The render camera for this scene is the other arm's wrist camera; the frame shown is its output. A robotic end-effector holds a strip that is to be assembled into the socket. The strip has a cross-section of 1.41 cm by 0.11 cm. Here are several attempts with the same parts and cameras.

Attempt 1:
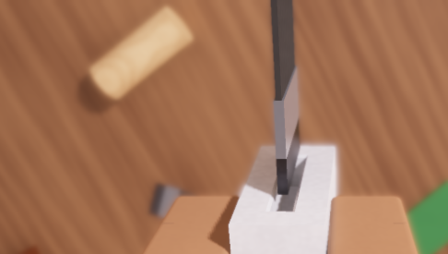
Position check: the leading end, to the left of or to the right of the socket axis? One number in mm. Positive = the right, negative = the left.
0.2

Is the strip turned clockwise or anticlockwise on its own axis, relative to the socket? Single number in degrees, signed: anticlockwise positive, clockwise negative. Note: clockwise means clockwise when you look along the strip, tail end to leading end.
0

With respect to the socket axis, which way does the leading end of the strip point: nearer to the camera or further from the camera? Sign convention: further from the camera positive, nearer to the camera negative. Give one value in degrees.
0

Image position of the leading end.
[289, 169]

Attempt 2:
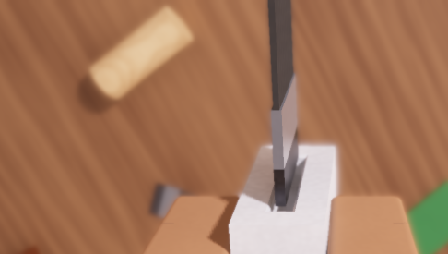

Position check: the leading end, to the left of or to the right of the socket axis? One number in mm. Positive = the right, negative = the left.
-0.1

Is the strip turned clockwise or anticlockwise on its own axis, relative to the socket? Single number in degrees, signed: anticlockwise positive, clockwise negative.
0

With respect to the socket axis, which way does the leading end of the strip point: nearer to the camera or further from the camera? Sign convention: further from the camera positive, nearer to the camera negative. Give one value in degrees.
0

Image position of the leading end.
[287, 179]

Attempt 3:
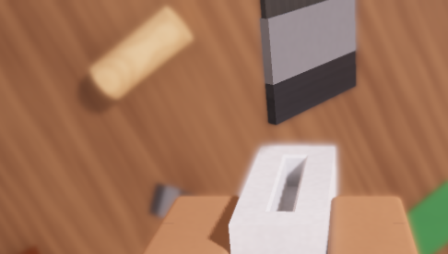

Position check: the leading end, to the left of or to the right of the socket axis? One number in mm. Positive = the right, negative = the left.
3.1

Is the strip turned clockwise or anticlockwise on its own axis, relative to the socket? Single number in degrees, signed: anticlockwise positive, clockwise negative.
-32

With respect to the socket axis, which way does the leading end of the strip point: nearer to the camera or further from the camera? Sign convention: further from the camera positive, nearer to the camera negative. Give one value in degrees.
2

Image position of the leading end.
[315, 103]

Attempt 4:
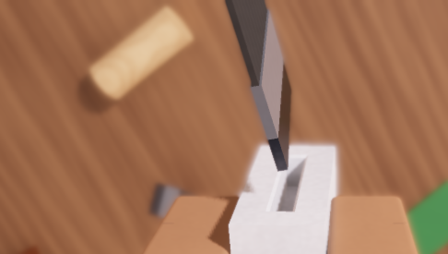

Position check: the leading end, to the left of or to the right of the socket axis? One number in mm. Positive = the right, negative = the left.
-0.1

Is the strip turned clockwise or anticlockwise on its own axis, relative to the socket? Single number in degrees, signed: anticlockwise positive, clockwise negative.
2

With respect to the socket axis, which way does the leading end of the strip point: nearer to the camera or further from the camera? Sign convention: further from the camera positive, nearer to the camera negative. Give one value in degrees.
17

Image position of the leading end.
[285, 127]

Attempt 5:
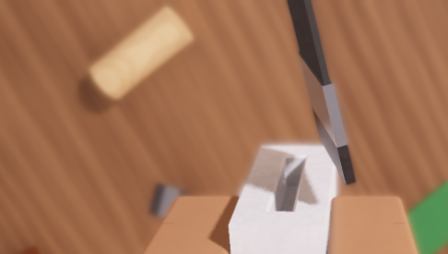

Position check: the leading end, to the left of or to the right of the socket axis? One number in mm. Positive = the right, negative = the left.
5.2

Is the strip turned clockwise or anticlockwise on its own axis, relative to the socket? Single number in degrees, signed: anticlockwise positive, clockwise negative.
14

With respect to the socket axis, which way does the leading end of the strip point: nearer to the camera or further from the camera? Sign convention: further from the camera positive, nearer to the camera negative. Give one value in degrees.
2

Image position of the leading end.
[336, 158]
